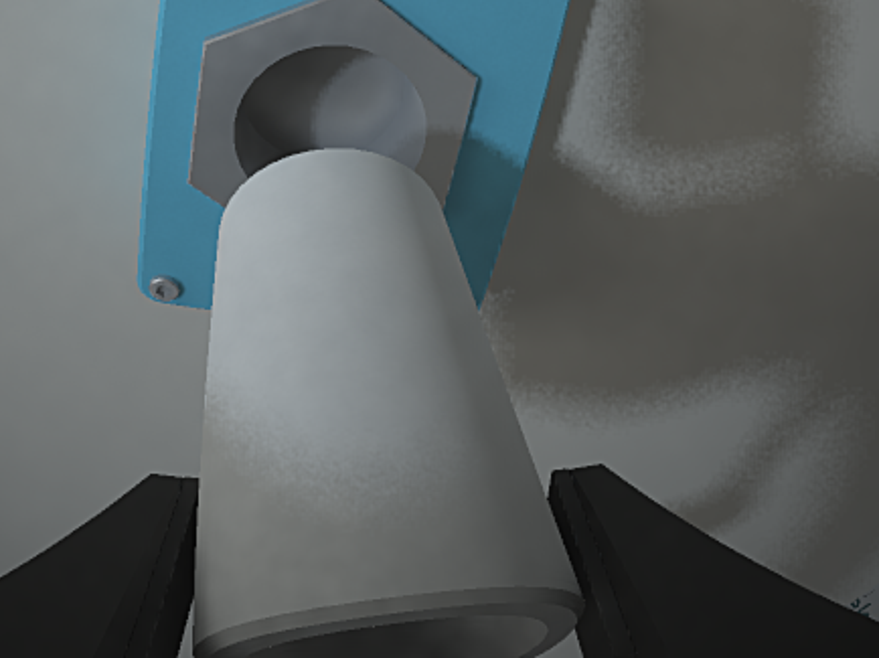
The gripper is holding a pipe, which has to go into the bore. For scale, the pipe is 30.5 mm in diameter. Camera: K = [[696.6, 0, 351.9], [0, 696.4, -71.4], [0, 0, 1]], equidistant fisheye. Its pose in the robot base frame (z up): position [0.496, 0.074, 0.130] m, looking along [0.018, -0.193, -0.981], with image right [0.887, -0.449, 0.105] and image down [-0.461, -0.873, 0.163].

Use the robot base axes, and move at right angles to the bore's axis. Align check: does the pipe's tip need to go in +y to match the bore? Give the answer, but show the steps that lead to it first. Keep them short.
Move right ≈ 2.2 mm, along [0.94, -0.34, 0.00]
Move away from the camera ≈ -3.9 mm, along [-0.34, -0.94, 0.00]
y: 2.2 × -0.34 + -3.9 × -0.94 = 2.9 mm
Answer: yes
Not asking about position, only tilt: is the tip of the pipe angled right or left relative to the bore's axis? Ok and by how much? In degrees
right, 1°
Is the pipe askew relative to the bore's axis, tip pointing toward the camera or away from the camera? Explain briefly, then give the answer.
If it were straight, the pipe would be seen about 35° from end-on
It's seen about 40° from end-on
Its back end leans 40 - 35 = 5° away from the camera, so its tip points toward the camera
Answer: toward
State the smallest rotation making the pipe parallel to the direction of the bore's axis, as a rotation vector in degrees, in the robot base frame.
[-4, 2, 0]
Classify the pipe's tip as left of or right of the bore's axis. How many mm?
left, 2.2 mm
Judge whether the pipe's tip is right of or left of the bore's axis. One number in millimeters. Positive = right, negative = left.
-2.2
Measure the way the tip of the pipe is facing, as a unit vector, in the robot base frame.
[0.04, 0.07, -1.00]
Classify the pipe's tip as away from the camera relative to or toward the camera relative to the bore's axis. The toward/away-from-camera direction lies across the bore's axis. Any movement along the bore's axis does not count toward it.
away
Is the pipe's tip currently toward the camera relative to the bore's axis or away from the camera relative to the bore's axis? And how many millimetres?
away, 3.9 mm
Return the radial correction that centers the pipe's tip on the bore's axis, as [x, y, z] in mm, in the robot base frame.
[3.4, 2.9, 0.0]
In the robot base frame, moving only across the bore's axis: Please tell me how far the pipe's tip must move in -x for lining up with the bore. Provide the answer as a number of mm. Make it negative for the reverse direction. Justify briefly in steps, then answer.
Move right ≈ 2.2 mm, along [0.94, -0.34, 0.00]
Move away from the camera ≈ -3.9 mm, along [-0.34, -0.94, 0.00]
x: 2.2 × 0.94 + -3.9 × -0.34 = 3.4 mm
Answer: -3.4
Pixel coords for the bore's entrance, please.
(330, 136)
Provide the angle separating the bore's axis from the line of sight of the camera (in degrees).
27°
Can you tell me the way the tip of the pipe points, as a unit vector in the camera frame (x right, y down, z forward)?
[-0.10, -0.24, 0.96]
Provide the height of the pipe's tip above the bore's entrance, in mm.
24.4 mm
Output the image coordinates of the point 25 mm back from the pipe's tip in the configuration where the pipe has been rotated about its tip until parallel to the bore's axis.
(352, 370)
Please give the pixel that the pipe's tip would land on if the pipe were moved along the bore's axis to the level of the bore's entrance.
(320, 158)
